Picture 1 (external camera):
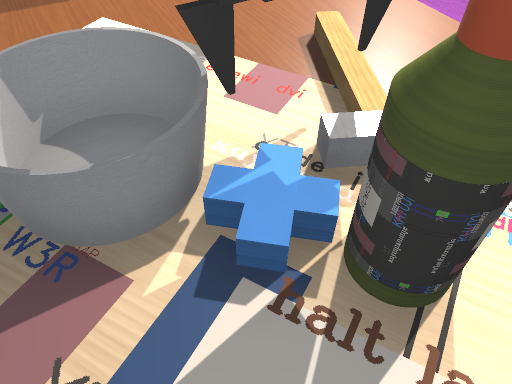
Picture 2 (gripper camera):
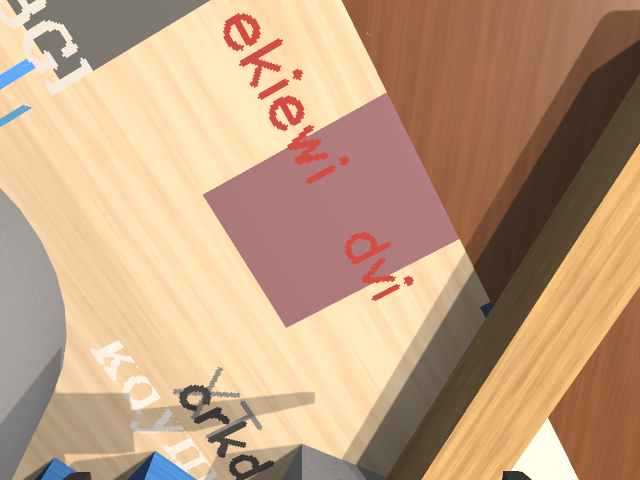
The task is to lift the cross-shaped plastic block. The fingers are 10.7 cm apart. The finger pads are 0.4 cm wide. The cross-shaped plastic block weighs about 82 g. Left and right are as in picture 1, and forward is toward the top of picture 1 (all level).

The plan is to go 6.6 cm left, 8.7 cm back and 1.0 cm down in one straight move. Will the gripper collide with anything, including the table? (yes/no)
yes
